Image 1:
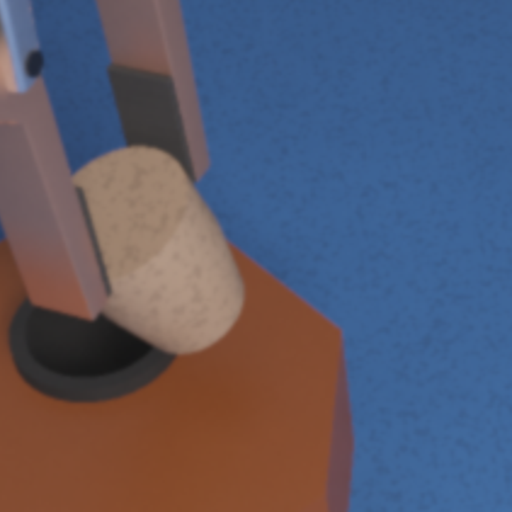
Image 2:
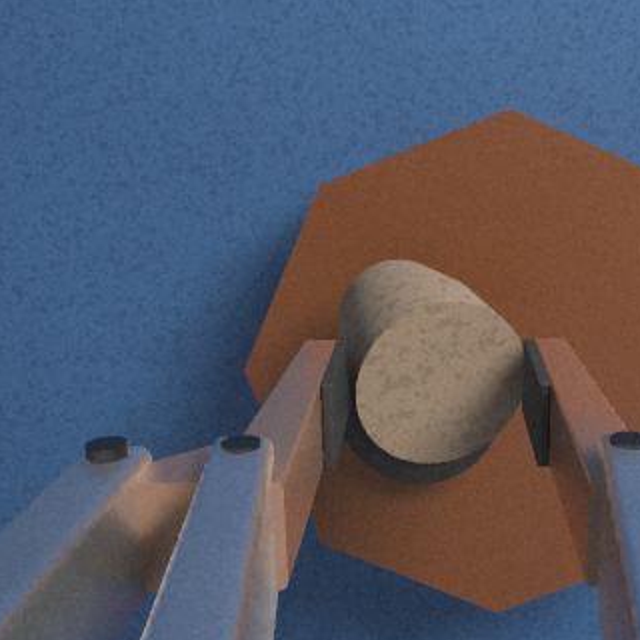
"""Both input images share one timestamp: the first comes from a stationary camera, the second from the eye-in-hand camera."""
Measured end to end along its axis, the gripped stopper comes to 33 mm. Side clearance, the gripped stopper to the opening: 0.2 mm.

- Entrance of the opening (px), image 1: (94, 325)
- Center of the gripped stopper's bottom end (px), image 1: (193, 305)
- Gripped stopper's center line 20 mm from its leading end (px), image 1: (146, 250)
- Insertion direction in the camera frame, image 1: [0.05, 0.67, 0.74]
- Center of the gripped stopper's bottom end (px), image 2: (393, 312)
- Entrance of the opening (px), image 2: (419, 405)
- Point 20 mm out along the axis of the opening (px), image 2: (417, 434)
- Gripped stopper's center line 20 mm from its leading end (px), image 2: (422, 354)
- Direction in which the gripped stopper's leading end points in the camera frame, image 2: [-0.30, -0.38, 0.87]
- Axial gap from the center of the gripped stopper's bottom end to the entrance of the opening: 9.4 mm
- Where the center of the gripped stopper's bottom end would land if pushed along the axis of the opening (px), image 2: (395, 303)
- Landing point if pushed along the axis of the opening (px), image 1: (200, 338)
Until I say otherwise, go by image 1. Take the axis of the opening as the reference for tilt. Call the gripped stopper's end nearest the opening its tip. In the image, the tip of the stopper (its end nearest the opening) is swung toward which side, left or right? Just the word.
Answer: right
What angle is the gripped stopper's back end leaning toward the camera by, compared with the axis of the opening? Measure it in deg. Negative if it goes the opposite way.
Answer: 6
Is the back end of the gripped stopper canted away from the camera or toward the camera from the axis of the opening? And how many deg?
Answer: Toward, 6°
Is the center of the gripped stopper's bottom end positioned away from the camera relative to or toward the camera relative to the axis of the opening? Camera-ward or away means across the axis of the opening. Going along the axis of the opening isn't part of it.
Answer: Toward
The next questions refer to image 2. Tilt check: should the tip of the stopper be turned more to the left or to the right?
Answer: right
